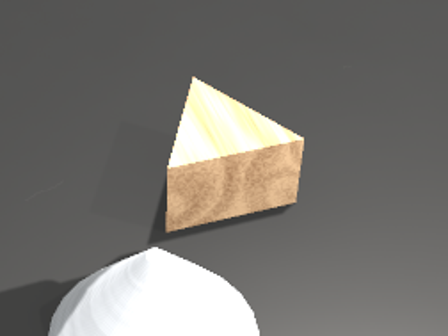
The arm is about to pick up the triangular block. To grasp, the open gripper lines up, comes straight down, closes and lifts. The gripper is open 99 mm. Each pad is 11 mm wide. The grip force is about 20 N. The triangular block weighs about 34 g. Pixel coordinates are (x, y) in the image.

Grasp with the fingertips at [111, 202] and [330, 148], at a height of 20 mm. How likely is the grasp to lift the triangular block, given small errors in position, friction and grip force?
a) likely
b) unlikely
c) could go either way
c
